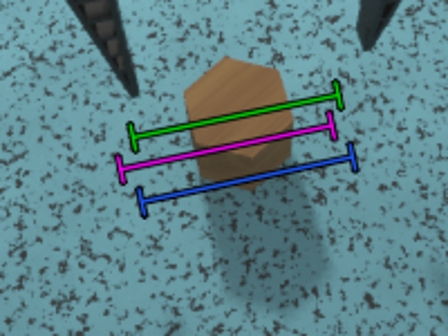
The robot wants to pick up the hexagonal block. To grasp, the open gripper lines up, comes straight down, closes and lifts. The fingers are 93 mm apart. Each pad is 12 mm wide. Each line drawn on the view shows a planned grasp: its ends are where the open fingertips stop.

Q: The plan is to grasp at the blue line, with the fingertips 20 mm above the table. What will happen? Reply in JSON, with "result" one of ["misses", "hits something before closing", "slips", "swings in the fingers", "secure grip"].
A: {"result": "slips"}
